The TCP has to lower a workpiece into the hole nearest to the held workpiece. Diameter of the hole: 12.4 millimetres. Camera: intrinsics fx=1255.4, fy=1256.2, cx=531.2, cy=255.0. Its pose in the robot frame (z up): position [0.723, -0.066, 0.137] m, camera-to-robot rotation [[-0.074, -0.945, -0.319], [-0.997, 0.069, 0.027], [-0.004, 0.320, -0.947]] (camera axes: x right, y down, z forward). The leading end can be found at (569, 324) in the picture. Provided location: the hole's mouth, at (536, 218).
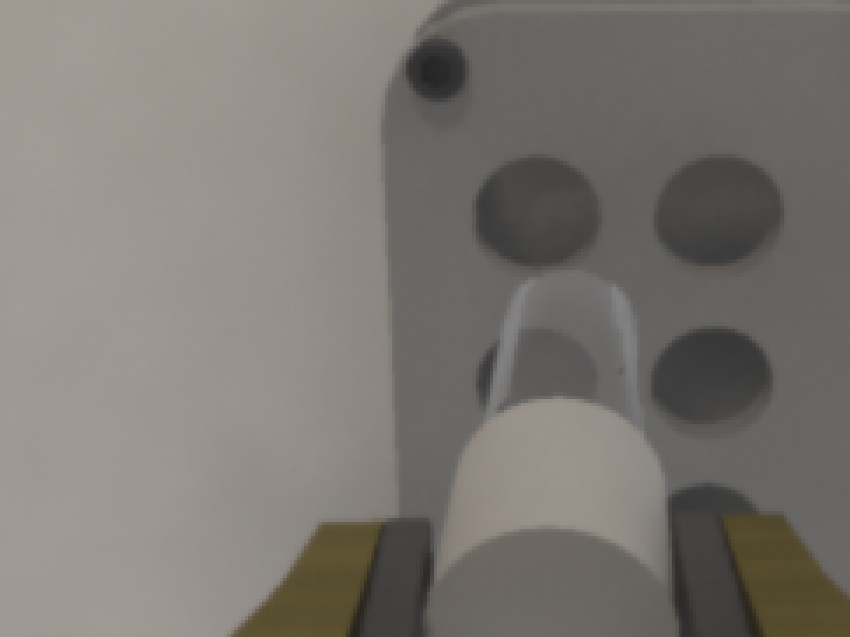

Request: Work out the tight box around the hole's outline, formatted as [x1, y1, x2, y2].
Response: [473, 156, 600, 278]
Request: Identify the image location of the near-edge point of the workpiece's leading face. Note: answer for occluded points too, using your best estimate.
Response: (567, 269)
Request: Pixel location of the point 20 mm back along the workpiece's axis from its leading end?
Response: (562, 445)
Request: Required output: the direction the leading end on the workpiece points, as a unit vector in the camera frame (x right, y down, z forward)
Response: [0.05, -0.32, 0.95]
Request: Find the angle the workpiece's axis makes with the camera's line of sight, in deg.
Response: 22
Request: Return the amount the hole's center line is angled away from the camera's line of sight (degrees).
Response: 17
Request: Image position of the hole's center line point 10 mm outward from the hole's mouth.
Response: (536, 251)
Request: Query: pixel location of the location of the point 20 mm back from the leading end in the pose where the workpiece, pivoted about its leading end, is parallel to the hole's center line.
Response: (577, 446)
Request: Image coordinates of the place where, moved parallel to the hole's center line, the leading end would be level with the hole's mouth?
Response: (562, 222)
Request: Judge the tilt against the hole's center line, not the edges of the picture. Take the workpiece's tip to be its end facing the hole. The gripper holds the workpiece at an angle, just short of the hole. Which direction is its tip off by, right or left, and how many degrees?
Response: Right, 3 degrees
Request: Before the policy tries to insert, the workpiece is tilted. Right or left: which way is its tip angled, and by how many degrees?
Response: Right, 3 degrees
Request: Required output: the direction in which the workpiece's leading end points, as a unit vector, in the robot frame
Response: [-0.01, -0.05, -1.00]
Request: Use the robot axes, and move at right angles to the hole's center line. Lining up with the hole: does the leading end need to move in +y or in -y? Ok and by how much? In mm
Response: 2.5 mm +y
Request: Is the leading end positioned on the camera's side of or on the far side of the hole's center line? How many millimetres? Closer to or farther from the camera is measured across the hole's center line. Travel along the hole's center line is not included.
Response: 0.5 mm to the far side
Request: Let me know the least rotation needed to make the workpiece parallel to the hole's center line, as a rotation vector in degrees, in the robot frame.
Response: [3, 0, 0]
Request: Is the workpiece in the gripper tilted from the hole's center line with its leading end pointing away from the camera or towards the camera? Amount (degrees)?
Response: 0 deg
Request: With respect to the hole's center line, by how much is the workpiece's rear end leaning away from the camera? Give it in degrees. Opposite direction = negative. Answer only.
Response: 0
